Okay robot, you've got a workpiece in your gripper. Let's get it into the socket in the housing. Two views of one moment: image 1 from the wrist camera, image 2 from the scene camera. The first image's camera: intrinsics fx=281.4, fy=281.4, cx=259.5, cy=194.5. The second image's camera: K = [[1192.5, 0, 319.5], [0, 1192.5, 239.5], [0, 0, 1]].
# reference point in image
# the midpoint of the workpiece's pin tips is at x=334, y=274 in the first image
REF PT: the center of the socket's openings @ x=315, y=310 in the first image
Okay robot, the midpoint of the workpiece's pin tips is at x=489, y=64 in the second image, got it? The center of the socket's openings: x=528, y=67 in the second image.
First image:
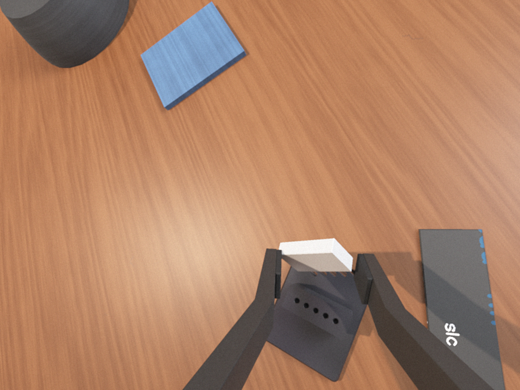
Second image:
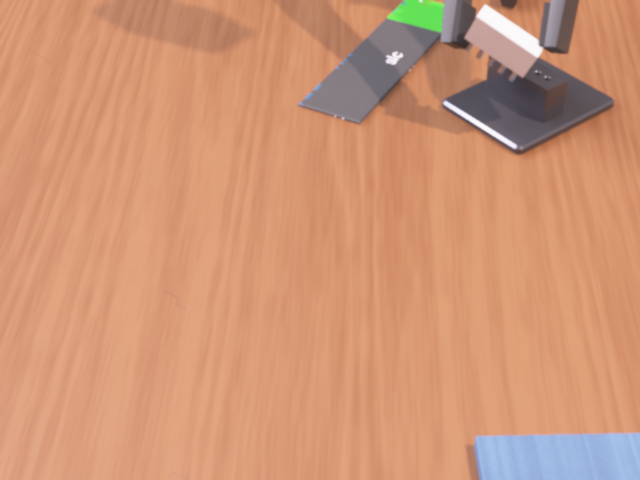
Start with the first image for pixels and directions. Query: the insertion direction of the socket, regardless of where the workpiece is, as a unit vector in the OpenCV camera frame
[0.30, 0.23, 0.92]
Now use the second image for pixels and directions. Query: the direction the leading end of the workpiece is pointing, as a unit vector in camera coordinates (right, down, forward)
[-0.15, 0.29, 0.94]
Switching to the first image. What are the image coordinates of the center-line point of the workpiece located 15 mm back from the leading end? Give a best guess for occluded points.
x=318, y=260
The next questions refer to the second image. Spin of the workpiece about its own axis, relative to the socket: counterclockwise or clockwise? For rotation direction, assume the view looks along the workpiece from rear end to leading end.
Counterclockwise
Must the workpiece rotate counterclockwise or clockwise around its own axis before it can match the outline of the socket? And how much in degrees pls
Clockwise, 20 deg
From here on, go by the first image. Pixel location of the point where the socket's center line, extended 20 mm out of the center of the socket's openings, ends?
x=310, y=317
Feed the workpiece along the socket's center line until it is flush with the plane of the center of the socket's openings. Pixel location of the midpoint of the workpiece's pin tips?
x=335, y=274
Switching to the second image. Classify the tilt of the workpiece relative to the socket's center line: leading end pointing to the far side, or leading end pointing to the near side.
Far side
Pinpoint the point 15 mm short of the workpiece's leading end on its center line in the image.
x=501, y=46
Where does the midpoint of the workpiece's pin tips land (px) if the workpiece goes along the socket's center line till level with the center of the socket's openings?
x=487, y=82
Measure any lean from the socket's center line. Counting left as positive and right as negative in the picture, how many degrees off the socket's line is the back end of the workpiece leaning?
-14°
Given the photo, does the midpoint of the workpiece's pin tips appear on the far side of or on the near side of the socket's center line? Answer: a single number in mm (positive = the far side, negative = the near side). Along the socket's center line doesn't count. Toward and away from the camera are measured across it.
-13.9
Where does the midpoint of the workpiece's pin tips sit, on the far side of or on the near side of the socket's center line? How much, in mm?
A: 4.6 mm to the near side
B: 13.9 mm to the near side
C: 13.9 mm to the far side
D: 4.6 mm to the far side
B
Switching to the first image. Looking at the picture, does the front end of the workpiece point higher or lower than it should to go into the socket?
lower
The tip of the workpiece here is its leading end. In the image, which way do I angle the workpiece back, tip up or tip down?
Tip up
